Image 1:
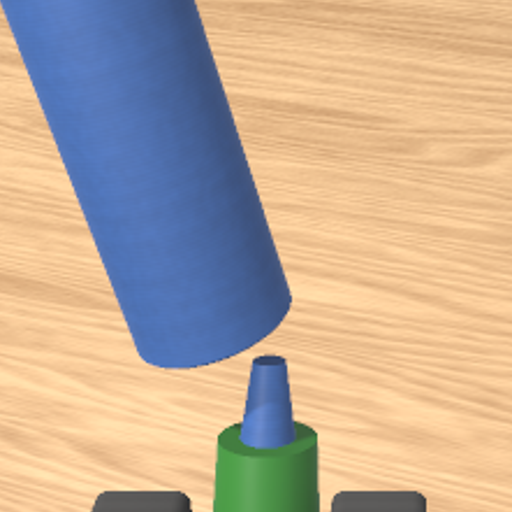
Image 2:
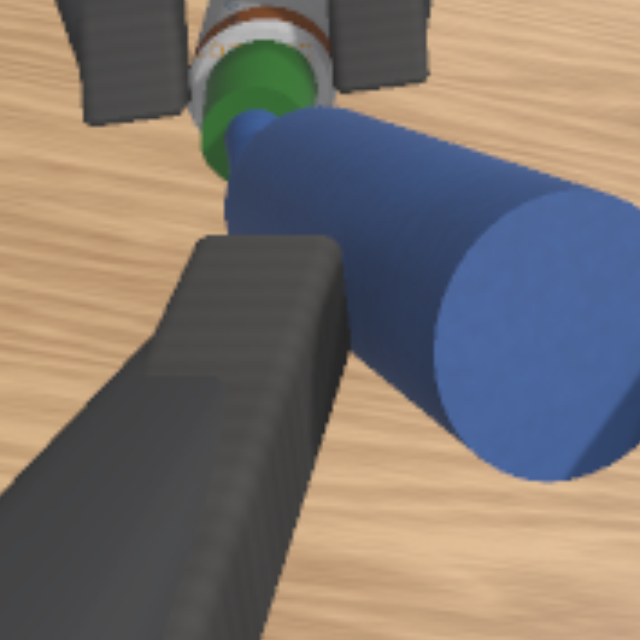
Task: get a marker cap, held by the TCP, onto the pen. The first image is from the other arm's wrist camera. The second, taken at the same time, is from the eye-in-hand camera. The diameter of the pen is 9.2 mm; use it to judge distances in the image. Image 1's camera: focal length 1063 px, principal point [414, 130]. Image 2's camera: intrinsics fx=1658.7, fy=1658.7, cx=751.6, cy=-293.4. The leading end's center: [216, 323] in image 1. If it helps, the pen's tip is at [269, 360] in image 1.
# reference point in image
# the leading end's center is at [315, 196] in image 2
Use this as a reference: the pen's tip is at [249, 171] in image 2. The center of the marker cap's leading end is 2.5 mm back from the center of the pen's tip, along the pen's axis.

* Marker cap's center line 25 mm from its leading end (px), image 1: [115, 44]
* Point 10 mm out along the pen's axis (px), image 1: [271, 241]
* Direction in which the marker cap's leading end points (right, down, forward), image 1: [0.24, 0.91, 0.34]
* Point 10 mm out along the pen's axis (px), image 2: [240, 230]
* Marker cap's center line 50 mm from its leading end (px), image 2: [561, 329]
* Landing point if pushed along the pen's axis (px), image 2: [316, 182]
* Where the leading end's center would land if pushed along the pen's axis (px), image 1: [215, 352]
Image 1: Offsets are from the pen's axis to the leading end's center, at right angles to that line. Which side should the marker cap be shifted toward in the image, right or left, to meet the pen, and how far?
Right, 4 mm
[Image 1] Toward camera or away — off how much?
2 mm away from the camera.
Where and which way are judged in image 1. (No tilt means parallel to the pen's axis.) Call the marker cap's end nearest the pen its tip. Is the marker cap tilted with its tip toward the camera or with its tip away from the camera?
It's tilted 12° with its tip away from the camera.
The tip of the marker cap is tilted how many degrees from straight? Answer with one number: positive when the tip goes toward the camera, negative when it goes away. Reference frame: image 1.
-12°
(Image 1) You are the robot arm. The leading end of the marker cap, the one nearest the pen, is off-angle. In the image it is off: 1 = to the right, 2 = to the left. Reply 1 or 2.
1
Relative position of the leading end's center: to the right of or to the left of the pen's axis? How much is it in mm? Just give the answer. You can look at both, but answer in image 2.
Right, 5 mm
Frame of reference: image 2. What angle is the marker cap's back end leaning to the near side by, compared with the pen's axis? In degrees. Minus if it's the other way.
17
